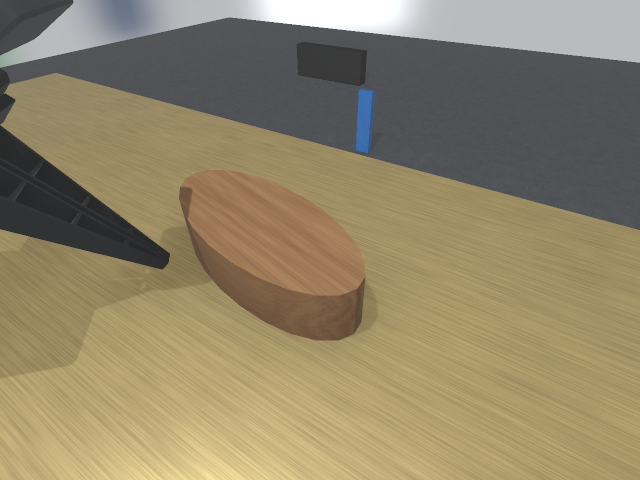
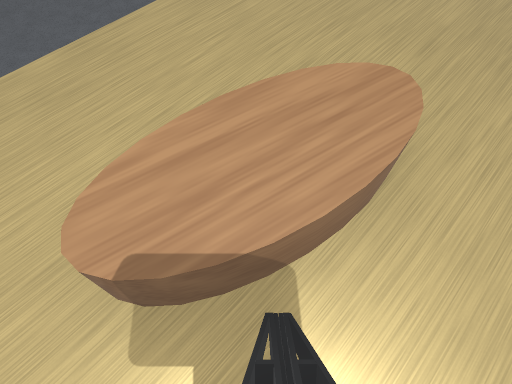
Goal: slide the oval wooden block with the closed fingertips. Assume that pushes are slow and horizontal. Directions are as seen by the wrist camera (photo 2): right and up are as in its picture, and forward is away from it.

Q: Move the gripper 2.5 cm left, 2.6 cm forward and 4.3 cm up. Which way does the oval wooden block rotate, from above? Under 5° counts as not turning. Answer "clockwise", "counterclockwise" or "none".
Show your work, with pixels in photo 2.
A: The push goes from (277, 320) to (217, 202).
In photo 2, it goes mostly up.
The center of mass is at (265, 173). Projected to the push's height, it's at (265, 178).
The push's line passes left of the center of mass.
Pushing up, left of the center of mass, turns it clockwise.
Answer: clockwise

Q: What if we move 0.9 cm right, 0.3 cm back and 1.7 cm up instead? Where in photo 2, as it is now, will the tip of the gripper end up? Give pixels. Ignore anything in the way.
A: (303, 276)

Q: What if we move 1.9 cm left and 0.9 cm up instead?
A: (227, 296)
